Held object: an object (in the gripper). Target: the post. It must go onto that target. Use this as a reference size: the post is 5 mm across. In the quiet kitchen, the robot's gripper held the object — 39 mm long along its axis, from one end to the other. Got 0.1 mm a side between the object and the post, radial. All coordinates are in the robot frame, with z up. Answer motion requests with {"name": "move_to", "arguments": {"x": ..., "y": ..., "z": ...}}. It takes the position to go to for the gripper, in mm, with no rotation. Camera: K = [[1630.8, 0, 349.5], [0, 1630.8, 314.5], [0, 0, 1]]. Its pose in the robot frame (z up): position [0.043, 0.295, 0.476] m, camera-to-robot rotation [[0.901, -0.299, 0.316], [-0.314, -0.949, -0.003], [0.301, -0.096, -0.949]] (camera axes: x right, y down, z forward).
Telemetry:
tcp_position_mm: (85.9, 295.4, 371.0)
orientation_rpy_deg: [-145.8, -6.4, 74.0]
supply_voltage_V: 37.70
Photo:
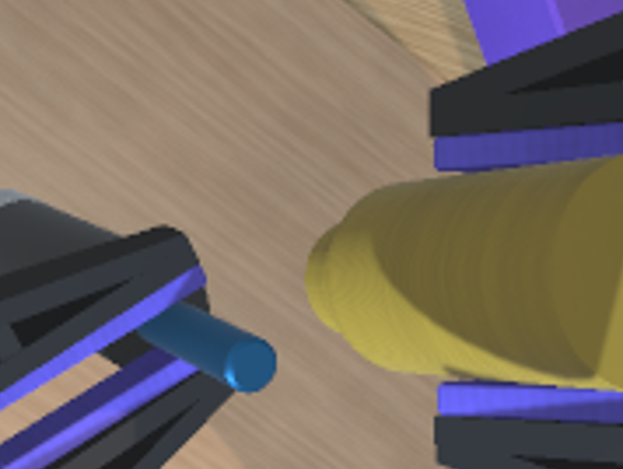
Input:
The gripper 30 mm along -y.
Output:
{"name": "move_to", "arguments": {"x": 85.9, "y": 265.4, "z": 371.0}}
